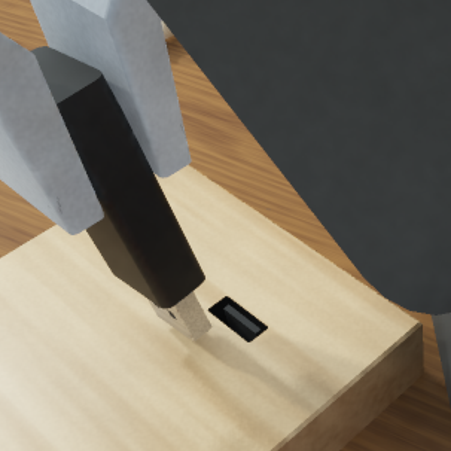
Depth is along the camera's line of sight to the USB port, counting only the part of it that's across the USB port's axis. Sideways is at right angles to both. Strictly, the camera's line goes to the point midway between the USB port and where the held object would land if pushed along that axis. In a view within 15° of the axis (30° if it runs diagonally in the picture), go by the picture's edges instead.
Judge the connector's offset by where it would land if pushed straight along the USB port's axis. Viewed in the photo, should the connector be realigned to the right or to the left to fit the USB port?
Right
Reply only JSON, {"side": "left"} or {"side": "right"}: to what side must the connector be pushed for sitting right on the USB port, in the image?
{"side": "right"}
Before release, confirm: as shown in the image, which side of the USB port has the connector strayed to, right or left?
Left
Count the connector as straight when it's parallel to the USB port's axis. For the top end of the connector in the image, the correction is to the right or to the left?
right
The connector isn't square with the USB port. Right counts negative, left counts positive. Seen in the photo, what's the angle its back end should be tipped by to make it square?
-7°
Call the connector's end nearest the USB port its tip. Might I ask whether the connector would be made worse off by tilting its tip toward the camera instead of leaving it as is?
Yes
